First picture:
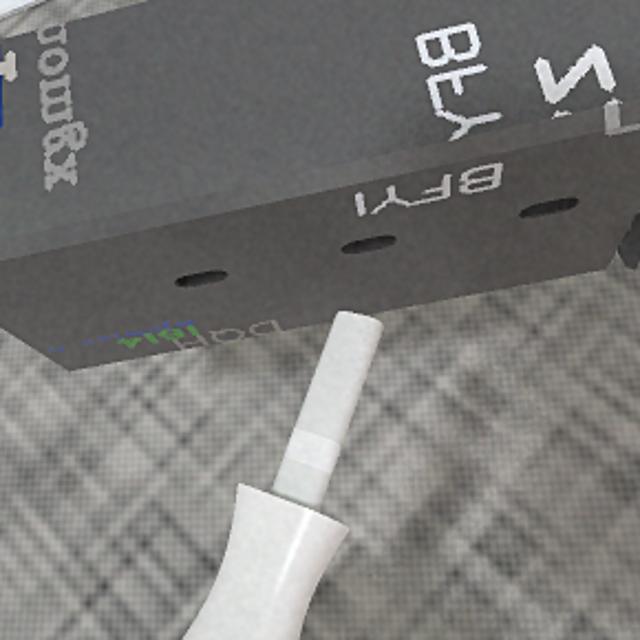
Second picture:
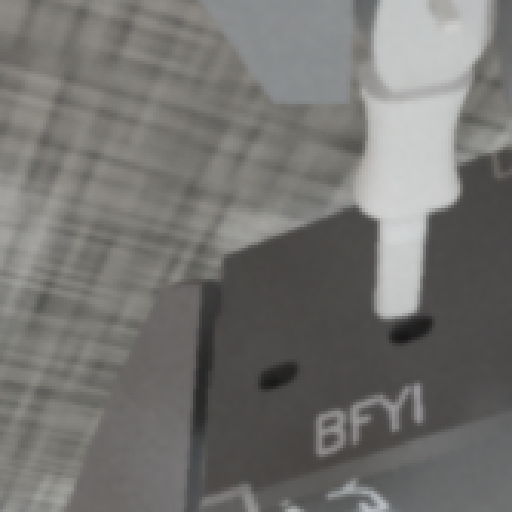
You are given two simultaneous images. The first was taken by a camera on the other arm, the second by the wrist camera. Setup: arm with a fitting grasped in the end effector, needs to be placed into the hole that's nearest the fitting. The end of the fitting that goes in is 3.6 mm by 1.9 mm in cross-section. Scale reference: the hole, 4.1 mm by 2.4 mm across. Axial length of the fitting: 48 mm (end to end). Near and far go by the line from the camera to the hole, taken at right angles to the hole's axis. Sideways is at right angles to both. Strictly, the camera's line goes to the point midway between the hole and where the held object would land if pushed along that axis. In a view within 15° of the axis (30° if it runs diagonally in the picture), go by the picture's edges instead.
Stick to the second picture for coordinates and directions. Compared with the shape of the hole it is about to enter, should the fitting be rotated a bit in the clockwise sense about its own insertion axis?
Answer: Yes
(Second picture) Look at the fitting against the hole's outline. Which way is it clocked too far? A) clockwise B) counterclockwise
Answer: B
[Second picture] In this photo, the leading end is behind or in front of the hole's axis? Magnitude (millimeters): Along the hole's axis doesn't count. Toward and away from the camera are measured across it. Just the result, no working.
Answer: 3.6 mm in front
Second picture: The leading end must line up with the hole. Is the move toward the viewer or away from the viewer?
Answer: Away
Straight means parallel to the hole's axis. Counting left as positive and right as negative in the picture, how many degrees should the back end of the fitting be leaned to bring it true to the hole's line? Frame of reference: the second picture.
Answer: 26°
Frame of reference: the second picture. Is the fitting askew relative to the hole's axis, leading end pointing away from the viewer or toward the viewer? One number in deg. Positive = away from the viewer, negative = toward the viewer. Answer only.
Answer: 16
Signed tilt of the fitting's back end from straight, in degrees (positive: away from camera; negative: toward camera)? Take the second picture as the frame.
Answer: -16°
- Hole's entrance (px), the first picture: (369, 244)
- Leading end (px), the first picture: (360, 318)
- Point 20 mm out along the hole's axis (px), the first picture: (426, 507)
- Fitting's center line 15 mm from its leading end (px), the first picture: (287, 519)
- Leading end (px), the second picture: (396, 306)
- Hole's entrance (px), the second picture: (411, 329)
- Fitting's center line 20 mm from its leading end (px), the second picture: (410, 131)
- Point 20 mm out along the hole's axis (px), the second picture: (299, 187)
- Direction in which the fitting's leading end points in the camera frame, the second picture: [-0.01, 0.77, 0.64]
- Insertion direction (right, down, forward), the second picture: [0.48, 0.69, 0.54]
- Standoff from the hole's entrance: 6.7 mm
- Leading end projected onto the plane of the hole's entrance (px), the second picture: (431, 351)
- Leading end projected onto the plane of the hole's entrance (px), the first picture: (343, 234)
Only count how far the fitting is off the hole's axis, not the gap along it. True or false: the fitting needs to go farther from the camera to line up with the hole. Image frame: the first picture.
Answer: True
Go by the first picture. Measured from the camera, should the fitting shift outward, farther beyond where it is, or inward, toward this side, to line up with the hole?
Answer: Outward
